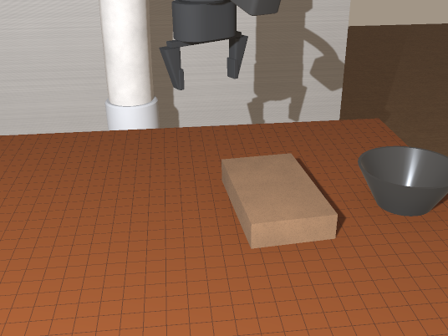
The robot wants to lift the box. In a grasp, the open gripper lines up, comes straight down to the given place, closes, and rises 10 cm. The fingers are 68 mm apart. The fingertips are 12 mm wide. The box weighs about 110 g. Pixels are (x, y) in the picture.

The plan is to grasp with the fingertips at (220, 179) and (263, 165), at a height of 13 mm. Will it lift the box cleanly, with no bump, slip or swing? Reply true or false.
false
